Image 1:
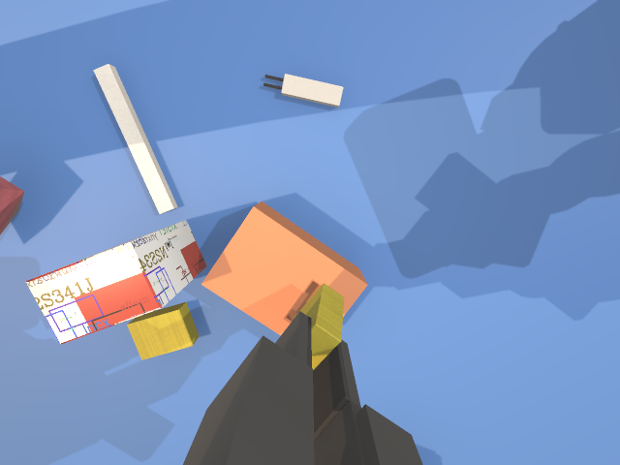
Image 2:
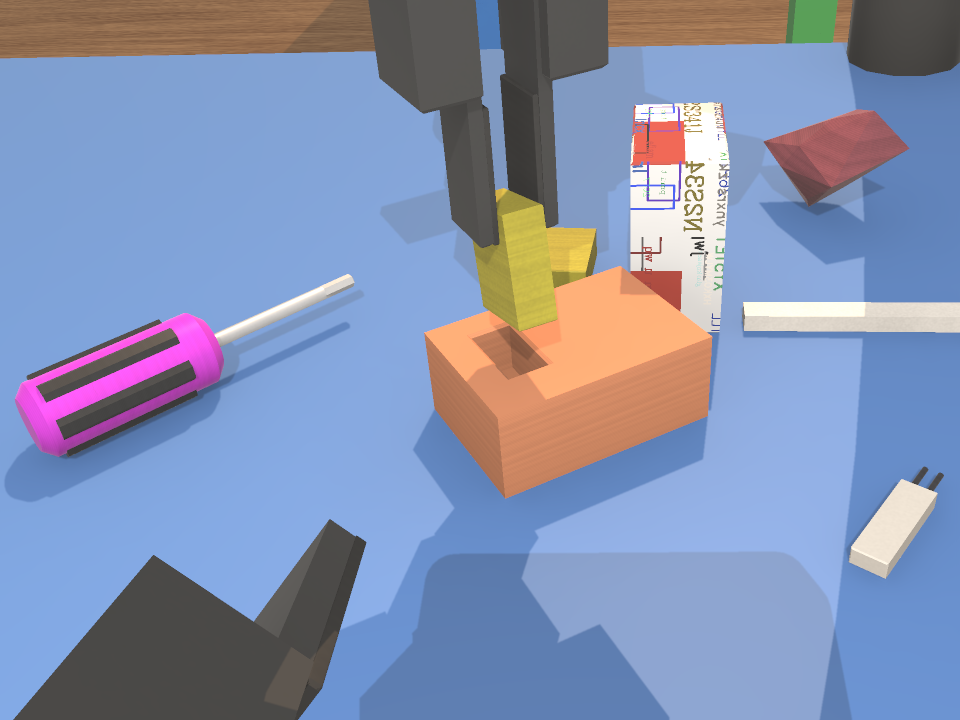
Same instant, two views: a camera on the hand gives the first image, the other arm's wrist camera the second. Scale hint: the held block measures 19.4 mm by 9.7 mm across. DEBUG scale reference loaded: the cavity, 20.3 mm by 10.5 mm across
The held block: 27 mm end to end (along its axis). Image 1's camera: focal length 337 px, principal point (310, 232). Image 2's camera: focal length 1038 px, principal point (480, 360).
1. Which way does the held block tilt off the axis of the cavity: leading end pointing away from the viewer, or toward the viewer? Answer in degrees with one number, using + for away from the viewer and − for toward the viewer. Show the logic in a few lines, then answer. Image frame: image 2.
Leading end at (519, 313)
20 mm back along its center line: (507, 230)
If it were straight, that would be at (514, 236)
The difference has a component of 8.1 px away from the viewer
At about 2.19 px/mm, that's 8.1 / 2.19 = 3.7 mm
Its back end leans asin(3.7 / 20) = 11° that way, so its leading end points toward the viewer
So: -11

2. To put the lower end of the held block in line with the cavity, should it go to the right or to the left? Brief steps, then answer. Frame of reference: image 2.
Leading end at (519, 313), cavity at (509, 348)
Gap along the axis ≈ 13.7 mm
Pushed straight in, it lands at (523, 362)
Its miss has a component of 13.0 px to the right
Scale that way ≈ 4.19 px/mm
Offset = 13.0 / 4.19 = 3.1 mm
So: Left

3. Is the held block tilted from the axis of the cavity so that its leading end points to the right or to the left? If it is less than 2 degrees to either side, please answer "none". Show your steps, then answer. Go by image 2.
Leading end at (519, 313)
20 mm back along its center line: (507, 230)
If it were straight, that would be at (514, 236)
The difference has a component of 6.0 px to the left
At about 4.56 px/mm, that's 6.0 / 4.56 = 1.3 mm
Its back end leans asin(1.3 / 20) = 4° that way, so its leading end points to the right
So: Right

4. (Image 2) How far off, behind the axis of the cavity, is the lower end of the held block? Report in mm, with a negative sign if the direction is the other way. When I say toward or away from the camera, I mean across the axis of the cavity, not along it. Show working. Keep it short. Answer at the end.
Image 2: leading end at (519, 313), cavity at (509, 348)
Image 1: leading end at (318, 307), cavity at (309, 306)
Let g be the gap along the axis, d the offset away from image 2's camera, and s the offset to the right in image 2
s ≈ 3.1 mm
In image 2 it looks 7.8 mm out along the axis: 0.82 g + 0.57 d = 7.8
In image 1 it looks 3.6 mm across the axis (right is positive): -0.87 d - 0.5 s = 3.6
Solving: g = 13.6 mm, d = -5.9 mm
So: -5.9

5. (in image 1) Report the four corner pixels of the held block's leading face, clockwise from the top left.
(323, 282), (344, 297), (314, 330), (294, 316)

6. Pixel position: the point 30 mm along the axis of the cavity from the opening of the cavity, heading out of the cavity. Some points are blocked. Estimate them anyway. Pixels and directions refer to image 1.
(309, 341)

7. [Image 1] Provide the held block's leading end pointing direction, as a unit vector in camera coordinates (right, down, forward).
[0.13, -0.32, 0.94]

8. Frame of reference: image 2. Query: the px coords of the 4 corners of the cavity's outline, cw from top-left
(471, 335), (508, 322), (548, 362), (509, 376)

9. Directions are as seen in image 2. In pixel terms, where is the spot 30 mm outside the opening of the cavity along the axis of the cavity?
(500, 239)

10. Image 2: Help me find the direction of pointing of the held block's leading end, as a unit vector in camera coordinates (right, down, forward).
[0.15, 0.90, 0.41]

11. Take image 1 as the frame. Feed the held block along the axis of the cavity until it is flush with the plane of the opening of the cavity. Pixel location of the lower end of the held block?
(318, 294)
